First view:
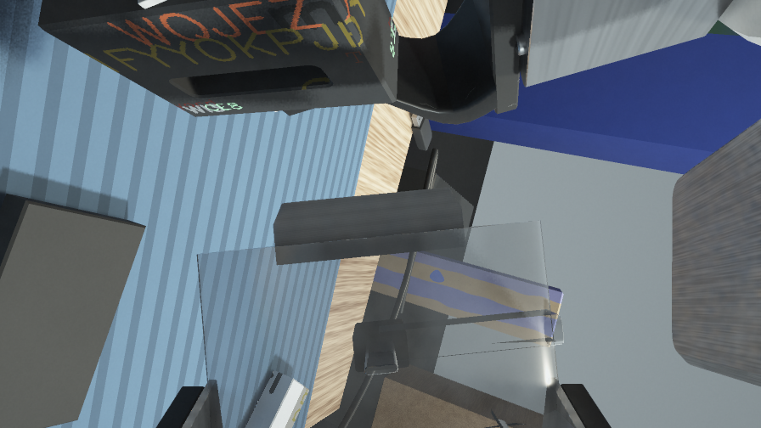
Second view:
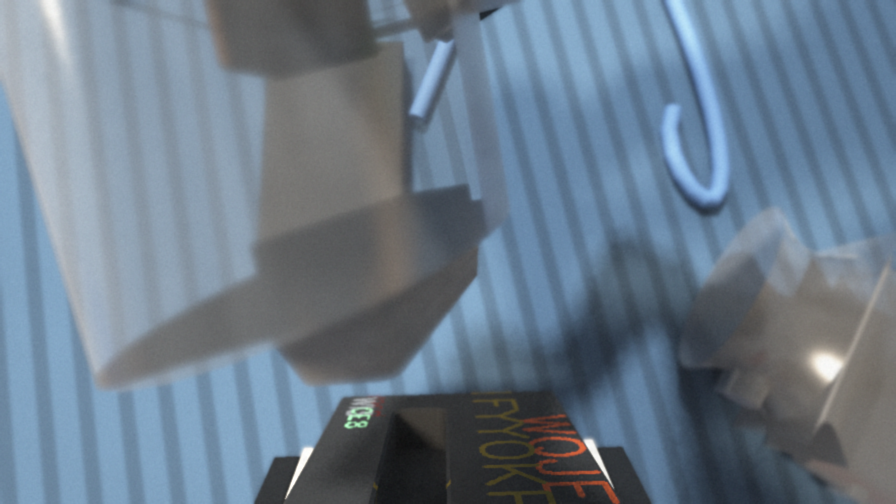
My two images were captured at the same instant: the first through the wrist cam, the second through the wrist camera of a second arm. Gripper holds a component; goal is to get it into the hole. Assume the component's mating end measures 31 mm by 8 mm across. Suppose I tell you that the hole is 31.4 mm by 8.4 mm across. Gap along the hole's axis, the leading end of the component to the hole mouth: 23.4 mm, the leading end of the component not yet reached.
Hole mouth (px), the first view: [250, 83]
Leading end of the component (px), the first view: [365, 196]
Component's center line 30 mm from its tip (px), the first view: [383, 375]
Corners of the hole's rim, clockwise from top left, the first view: [167, 80], [316, 65], [333, 86], [195, 97]
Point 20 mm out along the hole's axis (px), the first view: [241, 183]
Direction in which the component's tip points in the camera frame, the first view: [-0.10, -0.99, 0.04]
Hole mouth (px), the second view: [415, 449]
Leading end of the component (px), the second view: [411, 315]
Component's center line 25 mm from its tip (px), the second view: [352, 21]
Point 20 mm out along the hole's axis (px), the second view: [411, 305]
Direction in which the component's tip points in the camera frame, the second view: [0.18, 0.97, 0.17]
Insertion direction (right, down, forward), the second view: [0.03, 1.00, 0.07]
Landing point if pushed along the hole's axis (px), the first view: [371, 67]
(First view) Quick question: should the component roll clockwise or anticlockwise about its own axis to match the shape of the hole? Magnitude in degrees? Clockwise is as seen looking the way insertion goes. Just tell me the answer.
Anticlockwise, 15.5°
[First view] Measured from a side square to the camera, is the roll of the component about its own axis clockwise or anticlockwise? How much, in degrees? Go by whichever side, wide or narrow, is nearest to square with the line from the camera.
Anticlockwise, 0.7°
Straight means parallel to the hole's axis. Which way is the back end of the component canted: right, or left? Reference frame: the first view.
It's canted right.
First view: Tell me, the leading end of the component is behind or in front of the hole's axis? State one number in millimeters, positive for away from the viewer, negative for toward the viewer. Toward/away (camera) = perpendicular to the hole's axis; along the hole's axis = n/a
-12
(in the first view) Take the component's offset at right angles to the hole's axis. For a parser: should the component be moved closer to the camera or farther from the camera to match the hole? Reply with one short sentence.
It should be moved farther from the camera.
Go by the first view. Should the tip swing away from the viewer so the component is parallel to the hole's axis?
Yes
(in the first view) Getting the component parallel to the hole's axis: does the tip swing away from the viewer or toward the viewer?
Away
